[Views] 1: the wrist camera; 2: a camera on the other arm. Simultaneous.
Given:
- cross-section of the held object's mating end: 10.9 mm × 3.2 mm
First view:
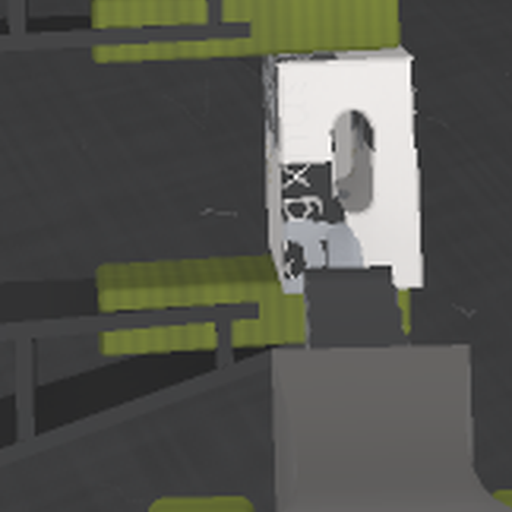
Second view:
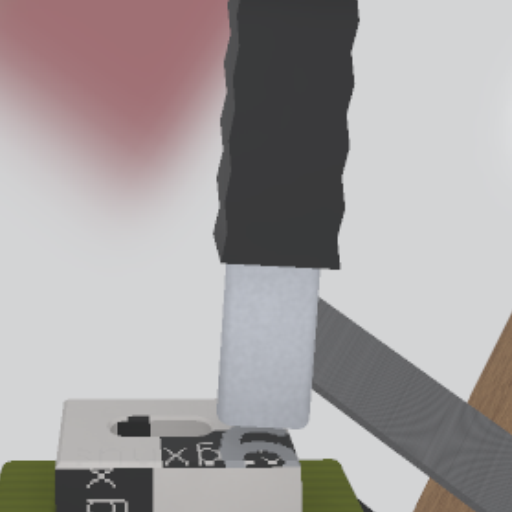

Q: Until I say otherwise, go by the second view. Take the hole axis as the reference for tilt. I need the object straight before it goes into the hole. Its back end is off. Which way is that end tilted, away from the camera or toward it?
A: Toward the camera.

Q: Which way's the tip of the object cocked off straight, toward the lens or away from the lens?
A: Away

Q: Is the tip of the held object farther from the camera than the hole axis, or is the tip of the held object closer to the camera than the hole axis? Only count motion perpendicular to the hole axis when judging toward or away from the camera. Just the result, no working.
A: Closer

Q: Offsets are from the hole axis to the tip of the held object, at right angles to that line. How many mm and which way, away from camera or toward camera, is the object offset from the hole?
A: 1.1 mm toward the camera.

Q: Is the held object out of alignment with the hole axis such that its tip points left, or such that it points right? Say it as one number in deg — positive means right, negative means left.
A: -4

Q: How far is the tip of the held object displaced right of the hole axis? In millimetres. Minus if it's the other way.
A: 12.0

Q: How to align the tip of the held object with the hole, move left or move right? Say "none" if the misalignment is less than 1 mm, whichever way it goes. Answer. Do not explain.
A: Left
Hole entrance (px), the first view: [353, 162]
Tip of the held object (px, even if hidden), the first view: [341, 267]
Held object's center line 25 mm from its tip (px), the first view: [351, 345]
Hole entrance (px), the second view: [160, 426]
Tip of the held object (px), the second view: [262, 420]
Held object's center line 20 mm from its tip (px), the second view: [273, 255]
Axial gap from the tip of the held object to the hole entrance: 1.6 mm
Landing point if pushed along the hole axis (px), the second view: [262, 434]
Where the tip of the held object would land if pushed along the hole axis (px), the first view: [339, 264]
